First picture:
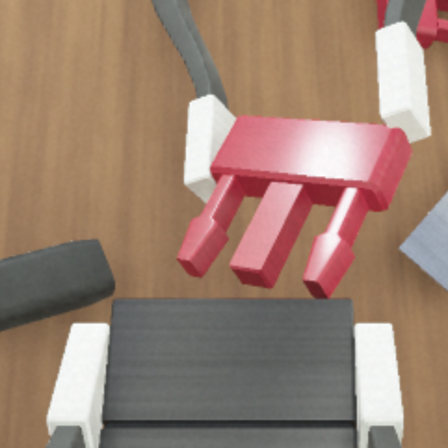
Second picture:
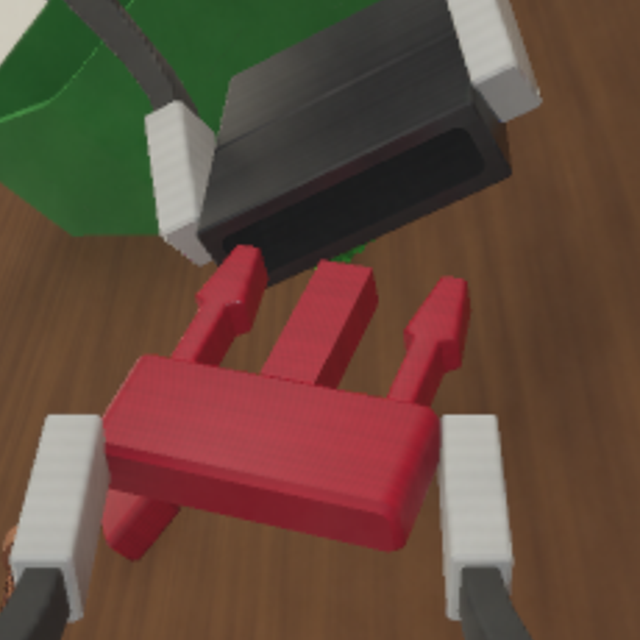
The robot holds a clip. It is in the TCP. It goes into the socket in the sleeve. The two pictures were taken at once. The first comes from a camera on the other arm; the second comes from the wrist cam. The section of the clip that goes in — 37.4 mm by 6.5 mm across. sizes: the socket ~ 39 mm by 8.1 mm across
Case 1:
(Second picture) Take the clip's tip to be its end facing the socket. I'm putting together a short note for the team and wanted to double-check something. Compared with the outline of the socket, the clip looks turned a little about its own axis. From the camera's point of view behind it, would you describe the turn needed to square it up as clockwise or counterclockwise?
Counterclockwise

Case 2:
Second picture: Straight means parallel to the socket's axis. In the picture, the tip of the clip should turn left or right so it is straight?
left

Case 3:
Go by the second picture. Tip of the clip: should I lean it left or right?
Left.

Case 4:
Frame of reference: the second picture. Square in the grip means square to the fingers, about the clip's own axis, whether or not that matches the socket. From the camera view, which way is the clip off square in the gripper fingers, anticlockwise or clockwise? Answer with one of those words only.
anticlockwise

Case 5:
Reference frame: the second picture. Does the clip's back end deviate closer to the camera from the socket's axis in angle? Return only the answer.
no

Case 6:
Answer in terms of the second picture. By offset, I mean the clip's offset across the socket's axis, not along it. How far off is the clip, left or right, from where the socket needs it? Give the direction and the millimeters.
0.7 mm right

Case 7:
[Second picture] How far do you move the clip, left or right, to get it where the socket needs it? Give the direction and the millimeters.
0.7 mm left

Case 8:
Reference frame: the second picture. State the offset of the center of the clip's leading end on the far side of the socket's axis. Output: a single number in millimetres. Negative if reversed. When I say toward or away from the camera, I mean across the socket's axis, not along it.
5.7

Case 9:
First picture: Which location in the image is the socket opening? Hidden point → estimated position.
[234, 312]

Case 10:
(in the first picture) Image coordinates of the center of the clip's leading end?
[250, 278]

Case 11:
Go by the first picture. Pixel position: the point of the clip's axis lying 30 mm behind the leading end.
[307, 162]

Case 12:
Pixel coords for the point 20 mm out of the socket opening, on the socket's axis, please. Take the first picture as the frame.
[237, 219]

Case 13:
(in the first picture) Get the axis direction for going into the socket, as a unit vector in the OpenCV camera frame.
[0.00, 0.89, -0.45]

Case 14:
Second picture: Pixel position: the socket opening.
[350, 206]

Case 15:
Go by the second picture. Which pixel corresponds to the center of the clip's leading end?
[351, 278]

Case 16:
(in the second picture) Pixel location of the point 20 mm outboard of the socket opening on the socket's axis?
[346, 287]

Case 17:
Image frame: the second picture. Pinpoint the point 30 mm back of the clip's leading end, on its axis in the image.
[265, 446]

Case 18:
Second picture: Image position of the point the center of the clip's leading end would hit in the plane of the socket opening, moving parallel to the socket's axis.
[353, 241]

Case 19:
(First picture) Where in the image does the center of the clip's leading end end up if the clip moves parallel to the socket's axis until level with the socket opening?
[249, 323]
